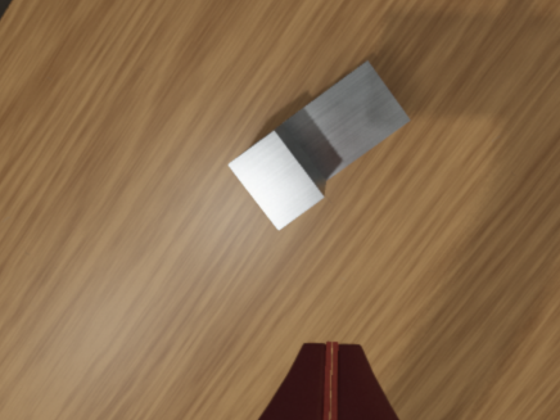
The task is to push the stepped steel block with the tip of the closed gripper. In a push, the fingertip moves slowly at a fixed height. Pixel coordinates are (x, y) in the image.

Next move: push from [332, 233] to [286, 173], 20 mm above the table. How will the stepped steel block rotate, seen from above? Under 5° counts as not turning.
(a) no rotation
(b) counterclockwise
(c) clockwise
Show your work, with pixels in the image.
In the image, it goes mostly up.
The center of mass is at [307, 151].
The push's line passes left of the center of mass.
Pushing up, left of the center of mass, turns it clockwise.
Answer: c
